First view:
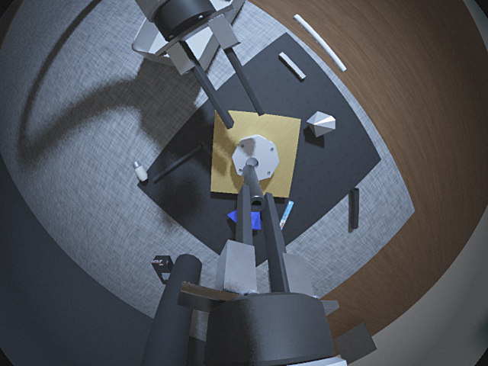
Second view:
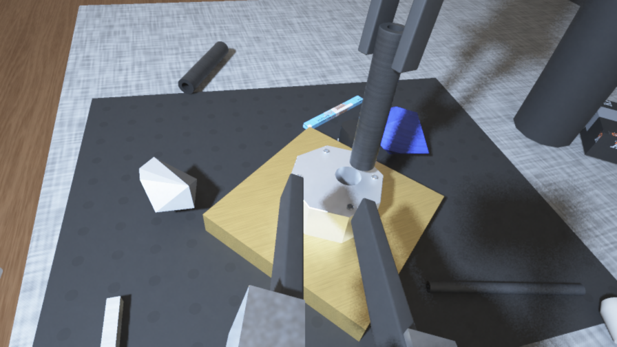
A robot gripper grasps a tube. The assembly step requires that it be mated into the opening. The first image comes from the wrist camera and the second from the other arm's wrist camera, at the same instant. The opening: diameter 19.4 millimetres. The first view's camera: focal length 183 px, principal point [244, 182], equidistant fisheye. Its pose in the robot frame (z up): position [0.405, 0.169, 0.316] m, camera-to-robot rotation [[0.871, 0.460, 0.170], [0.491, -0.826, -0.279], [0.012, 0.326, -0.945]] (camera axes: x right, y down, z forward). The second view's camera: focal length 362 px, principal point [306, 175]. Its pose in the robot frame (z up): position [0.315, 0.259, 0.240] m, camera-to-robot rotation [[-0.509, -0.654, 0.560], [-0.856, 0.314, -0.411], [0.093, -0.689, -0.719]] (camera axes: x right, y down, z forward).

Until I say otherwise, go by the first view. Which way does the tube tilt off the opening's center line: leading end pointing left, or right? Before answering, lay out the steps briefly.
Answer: Leading end at [248, 170]
50 mm back along its center line: [251, 185]
If it were straight, that would be at [250, 181]
The difference has a component of 1.9 px right
At about 0.84 px/mm, that's 1.9 / 0.84 = 2.3 mm
Its tail end leans asin(2.3 / 50) = 3° that way, so its leading end points left
Answer: Left
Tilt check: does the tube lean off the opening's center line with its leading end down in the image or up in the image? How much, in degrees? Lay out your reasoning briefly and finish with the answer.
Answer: Leading end at [248, 170]
50 mm back along its center line: [251, 185]
If it were straight, that would be at [250, 181]
The difference has a component of 3.1 px down in the image
At about 0.8 px/mm, that's 3.1 / 0.8 = 3.9 mm
Its tail end leans asin(3.9 / 50) = 4° that way, so its leading end points up in the image
Answer: Up, 4°
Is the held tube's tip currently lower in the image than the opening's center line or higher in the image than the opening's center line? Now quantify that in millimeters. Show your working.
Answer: Leading end at [248, 170], opening at [252, 163]
Gap along the axis ≈ 9.8 mm
Pushed straight in, it lands at [248, 169]
Its miss has a component of 5.4 px down in the image
Scale that way ≈ 0.65 px/mm
Offset = 5.4 / 0.65 = 8.3 mm
Answer: Lower, 8.3 mm
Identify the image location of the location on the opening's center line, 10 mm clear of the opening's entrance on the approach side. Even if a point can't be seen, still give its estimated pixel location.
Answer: [252, 165]
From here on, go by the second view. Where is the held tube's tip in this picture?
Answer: [362, 162]
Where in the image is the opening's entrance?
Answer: [348, 175]
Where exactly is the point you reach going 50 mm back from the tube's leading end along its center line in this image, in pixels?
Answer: [377, 102]
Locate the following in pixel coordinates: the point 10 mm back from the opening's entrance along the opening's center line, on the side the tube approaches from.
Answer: [350, 166]
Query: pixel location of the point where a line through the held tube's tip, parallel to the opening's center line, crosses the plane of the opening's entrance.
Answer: [359, 172]
